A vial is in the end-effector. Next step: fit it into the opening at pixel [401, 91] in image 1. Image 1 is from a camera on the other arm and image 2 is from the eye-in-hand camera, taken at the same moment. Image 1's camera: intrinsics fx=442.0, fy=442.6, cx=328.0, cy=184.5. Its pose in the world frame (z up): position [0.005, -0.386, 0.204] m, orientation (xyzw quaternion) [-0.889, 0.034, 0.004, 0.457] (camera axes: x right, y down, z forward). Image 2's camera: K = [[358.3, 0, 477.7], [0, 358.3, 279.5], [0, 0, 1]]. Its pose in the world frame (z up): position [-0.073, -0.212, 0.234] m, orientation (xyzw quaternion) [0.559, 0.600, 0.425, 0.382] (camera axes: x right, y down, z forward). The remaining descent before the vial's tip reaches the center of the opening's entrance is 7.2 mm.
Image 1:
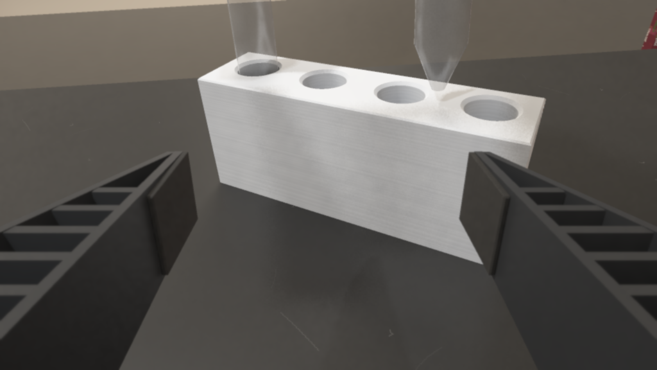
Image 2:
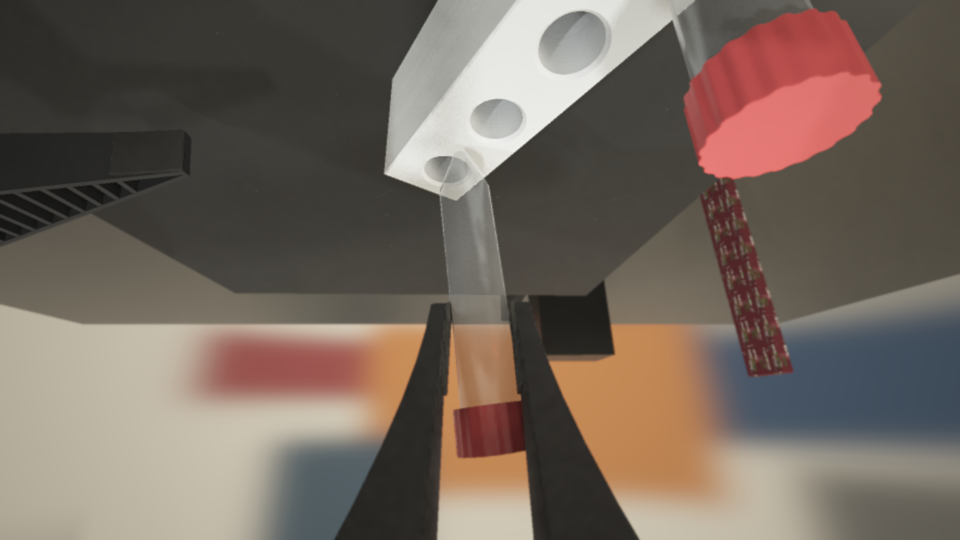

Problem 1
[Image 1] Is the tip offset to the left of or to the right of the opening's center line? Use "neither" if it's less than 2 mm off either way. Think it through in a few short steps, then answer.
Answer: Tip at (437,89), opening at (401,91)
Gap along the axis ≈ 7.2 mm
Pushed straight in, it lands at (436,104)
Its miss has a component of 36.0 px to the right
Scale that way ≈ 2.22 px/mm
Offset = 36.0 / 2.22 = 16.2 mm
Answer: right
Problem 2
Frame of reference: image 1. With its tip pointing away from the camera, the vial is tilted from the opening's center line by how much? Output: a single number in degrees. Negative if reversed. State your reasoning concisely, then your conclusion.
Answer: Tip at (437,89)
30 mm back along its center line: (442,16)
If it were straight, that would be at (445,18)
The difference has a component of 2.0 px further from the camera
At about 0.69 px/mm, that's 2.0 / 0.69 = 2.9 mm
Its rear end leans asin(2.9 / 30) = 6° that way, so its tip points nearer to the camera
Answer: -6
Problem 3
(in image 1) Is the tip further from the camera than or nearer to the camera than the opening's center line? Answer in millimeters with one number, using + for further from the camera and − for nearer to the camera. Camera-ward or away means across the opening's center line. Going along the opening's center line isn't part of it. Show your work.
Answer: Image 1: tip at (437,89), opening at (401,91)
Image 2: tip at (459,155), opening at (496,123)
Let g be the gap along the axis, d the offset away from image 1's camera, and s the offset to the right in image 1
s ≈ 16.2 mm
In image 1 it looks 1.6 mm out along the axis: 0.92 g + 0.4 d - 0.02 s = 1.6
In image 2 it looks -17.3 mm across the axis (right is positive): 0.91 d - 0.41 s = -17.3
Solving: g = 7.2 mm, d = -11.7 mm
Answer: -11.7
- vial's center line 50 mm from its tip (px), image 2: (472,254)
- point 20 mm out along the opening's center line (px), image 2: (498,161)
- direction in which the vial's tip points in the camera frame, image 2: [-0.12, -0.93, 0.35]
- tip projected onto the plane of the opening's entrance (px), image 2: (459,142)
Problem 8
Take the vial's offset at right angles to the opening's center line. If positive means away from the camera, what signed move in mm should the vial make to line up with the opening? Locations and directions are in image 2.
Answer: -11.2 mm
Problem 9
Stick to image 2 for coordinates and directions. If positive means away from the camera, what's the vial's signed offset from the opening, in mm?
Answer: +11.2 mm
